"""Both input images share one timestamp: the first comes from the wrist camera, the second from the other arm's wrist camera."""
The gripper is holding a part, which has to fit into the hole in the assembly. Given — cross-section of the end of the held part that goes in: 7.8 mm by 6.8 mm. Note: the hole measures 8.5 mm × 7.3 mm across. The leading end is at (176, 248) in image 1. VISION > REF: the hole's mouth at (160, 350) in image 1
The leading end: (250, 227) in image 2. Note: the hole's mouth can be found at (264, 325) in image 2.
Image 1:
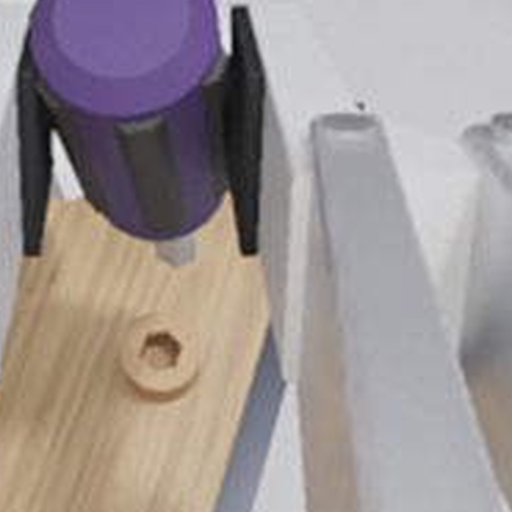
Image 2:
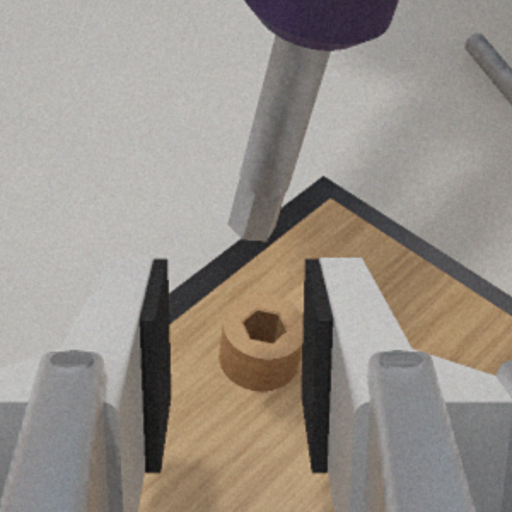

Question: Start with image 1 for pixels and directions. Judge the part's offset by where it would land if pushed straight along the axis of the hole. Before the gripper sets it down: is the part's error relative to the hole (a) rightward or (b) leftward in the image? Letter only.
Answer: a
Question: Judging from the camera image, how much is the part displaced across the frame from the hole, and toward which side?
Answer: 2.8 mm toward the right
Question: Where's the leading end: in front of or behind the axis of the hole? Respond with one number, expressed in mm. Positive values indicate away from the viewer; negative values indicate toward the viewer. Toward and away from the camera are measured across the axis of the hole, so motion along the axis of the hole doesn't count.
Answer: 8.7
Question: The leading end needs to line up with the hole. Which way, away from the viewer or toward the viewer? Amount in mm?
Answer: 8.7 mm toward
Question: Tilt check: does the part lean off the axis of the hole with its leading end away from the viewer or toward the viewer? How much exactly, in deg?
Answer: 6° away
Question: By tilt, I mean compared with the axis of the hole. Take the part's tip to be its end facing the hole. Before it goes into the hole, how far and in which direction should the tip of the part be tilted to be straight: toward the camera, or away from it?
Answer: 6° toward the camera
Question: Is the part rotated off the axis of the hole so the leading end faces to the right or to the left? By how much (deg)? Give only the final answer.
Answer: 4° right
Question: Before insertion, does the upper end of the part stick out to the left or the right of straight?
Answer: left
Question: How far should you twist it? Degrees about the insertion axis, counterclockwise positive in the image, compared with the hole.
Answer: -19
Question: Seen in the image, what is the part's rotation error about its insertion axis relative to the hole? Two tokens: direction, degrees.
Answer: anticlockwise 19
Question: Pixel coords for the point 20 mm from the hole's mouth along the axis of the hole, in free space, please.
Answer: (160, 318)
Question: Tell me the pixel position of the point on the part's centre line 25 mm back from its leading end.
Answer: (166, 205)
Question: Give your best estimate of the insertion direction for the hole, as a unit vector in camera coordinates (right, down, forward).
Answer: [0.02, 0.48, 0.88]
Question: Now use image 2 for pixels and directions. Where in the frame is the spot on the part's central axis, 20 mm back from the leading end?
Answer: (279, 126)
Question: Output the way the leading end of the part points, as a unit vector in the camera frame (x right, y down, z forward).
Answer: [-0.20, 0.66, 0.73]
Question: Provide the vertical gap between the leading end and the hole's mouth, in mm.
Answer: 32.6
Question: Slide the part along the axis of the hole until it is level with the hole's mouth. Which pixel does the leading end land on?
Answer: (232, 352)
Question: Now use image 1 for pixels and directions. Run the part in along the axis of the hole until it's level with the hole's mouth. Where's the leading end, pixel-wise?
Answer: (175, 307)
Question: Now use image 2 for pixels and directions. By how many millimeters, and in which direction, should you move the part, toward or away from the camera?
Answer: 7.6 mm away from the camera
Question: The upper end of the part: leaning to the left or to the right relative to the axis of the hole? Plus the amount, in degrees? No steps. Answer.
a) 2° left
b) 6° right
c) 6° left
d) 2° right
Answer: b
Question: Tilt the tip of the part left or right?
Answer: Right
